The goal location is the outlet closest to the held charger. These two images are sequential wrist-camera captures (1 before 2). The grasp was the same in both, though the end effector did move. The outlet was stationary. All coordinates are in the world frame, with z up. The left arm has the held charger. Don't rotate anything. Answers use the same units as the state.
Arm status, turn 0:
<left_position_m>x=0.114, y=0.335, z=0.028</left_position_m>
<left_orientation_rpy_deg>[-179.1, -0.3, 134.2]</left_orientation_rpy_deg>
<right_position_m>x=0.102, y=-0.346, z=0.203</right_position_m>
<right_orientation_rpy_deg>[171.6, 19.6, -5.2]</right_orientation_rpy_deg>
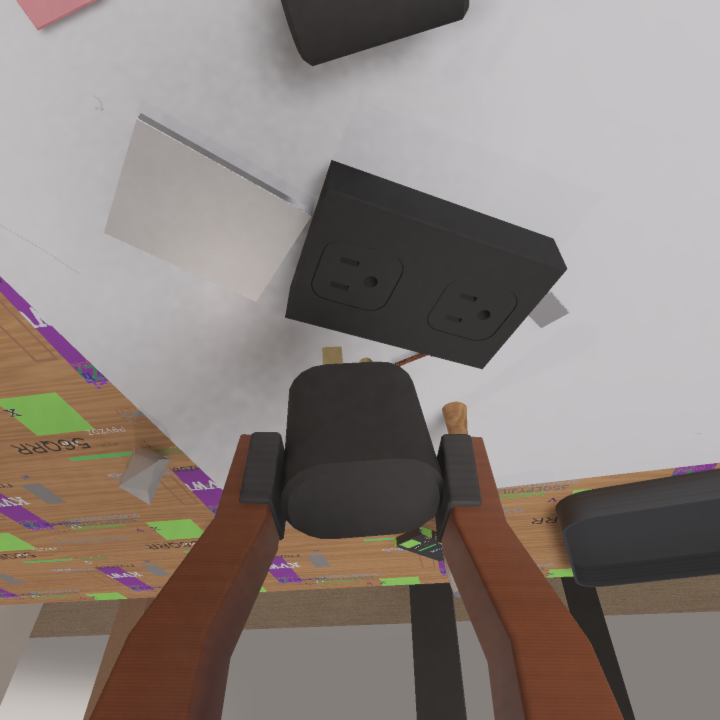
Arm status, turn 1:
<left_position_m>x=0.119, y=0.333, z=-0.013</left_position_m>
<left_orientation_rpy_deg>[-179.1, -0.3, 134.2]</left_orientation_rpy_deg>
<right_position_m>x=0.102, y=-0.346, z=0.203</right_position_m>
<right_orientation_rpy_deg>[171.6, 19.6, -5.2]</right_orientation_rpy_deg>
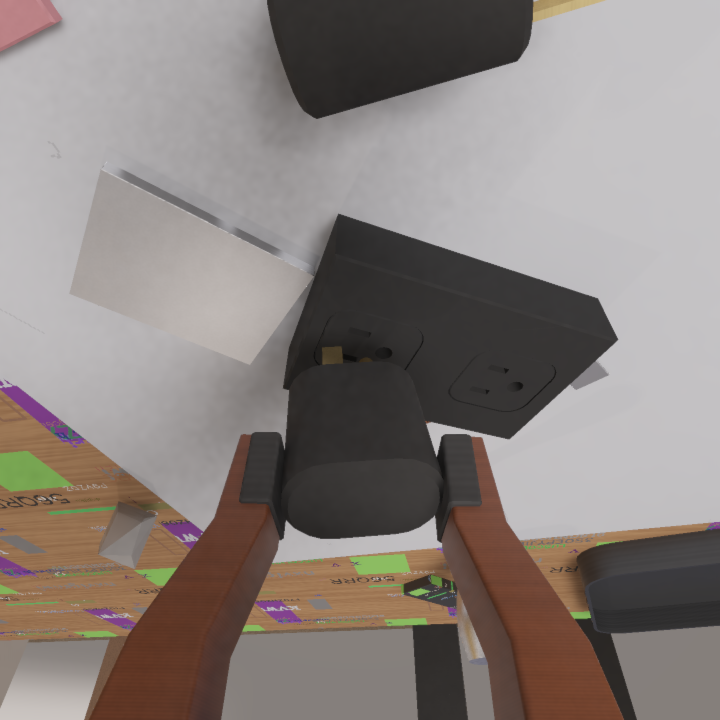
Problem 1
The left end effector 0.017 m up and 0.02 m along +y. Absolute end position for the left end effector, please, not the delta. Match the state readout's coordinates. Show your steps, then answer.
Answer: Now at x=0.119, y=0.333, z=-0.013
Move by x=0.000, y=0.020, z=0.017
x: 0.119 + 0.000 = 0.119
y: 0.333 + 0.020 = 0.353
z: -0.013 + 0.017 = 0.004
Answer: x=0.119, y=0.353, z=0.004

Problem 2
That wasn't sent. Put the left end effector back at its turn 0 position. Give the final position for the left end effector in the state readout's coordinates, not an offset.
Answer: x=0.114, y=0.335, z=0.028

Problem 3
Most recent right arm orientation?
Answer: [171.6, 19.6, -5.2]
